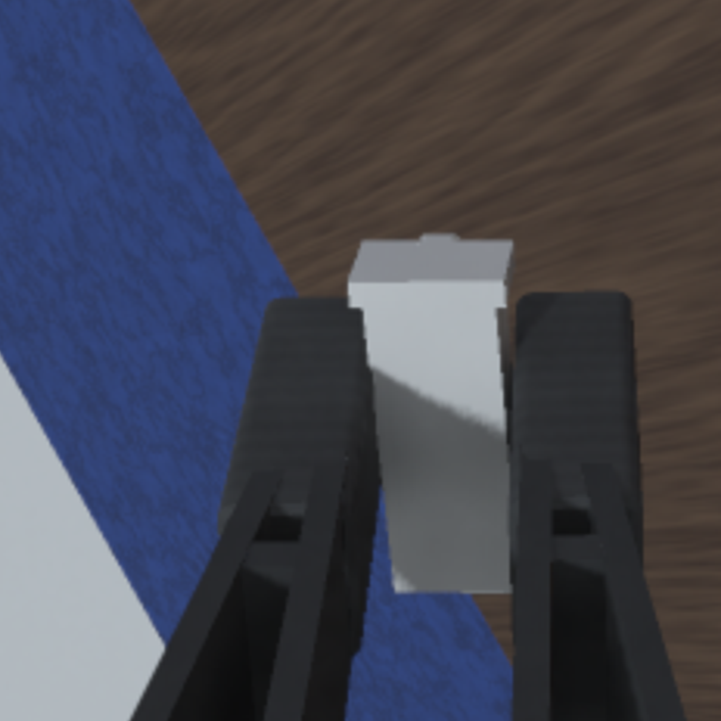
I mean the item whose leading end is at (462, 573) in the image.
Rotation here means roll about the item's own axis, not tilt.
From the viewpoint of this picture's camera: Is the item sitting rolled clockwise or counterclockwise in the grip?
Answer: clockwise
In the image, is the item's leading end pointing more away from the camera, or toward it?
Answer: away
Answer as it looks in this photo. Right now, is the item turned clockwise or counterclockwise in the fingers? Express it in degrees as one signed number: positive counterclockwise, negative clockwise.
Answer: -5.9
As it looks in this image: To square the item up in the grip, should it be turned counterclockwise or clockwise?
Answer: counterclockwise
